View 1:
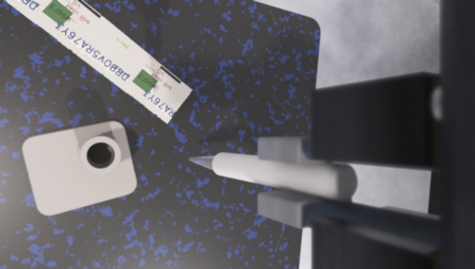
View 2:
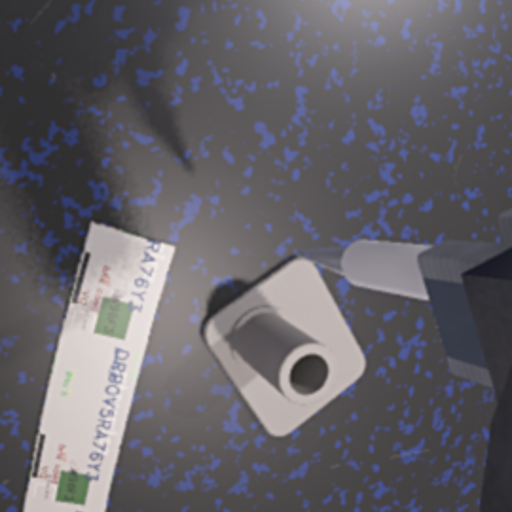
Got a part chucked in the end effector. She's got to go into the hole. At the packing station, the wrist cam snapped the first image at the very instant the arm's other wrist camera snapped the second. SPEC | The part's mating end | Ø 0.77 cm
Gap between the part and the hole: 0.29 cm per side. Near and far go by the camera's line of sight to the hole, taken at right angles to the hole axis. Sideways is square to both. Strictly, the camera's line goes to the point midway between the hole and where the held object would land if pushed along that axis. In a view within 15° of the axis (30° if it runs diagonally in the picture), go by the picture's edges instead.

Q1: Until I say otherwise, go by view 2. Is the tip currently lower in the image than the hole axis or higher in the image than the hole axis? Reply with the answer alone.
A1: higher
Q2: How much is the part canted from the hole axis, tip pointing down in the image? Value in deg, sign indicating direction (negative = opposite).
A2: 5
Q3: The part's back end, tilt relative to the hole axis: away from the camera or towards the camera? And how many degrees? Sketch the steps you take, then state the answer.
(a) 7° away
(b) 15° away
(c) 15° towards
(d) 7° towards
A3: Tip at [299, 253]
50 mm back along its center line: [400, 268]
If it were straight, that would be at [410, 302]
The difference has a component of 23.9 px towards the camera
At about 4.05 px/mm, that's 23.9 / 4.05 = 5.9 mm
Its back end leans asin(5.9 / 50) = 7° that way, so its tip points away from the camera
Final answer: d
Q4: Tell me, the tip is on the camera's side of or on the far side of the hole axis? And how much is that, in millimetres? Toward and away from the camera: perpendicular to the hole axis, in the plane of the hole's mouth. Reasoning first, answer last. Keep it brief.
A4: Tip at [299, 253], hole at [309, 374]
Gap along the axis ≈ 14.7 mm
Pushed straight in, it lands at [276, 243]
Its miss has a component of 97.5 px towards the camera
Scale that way ≈ 2.99 px/mm
Offset = 97.5 / 2.99 = 32.6 mm
Final answer: 32.6 mm to the camera's side
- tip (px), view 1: [190, 159]
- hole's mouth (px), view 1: [100, 155]
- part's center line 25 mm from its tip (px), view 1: [212, 162]
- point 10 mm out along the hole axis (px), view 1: [101, 156]
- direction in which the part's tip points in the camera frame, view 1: [-0.52, 0.00, 0.85]
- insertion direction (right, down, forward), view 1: [-0.39, 0.00, 0.92]
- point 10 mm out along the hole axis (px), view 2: [325, 386]
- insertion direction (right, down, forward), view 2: [-0.56, -0.14, 0.82]
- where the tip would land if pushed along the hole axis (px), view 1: [183, 157]
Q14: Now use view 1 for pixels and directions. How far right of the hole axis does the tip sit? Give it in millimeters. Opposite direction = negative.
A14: 42.5
